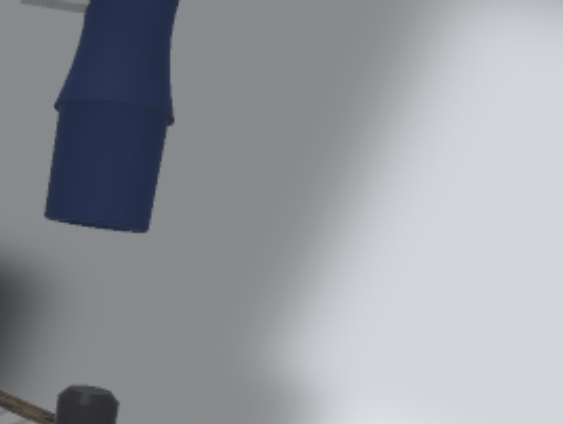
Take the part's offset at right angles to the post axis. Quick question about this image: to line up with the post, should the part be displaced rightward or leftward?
It should be displaced rightward.
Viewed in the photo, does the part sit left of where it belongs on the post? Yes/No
Yes
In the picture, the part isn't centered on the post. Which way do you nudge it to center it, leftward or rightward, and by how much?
Rightward, 3 mm
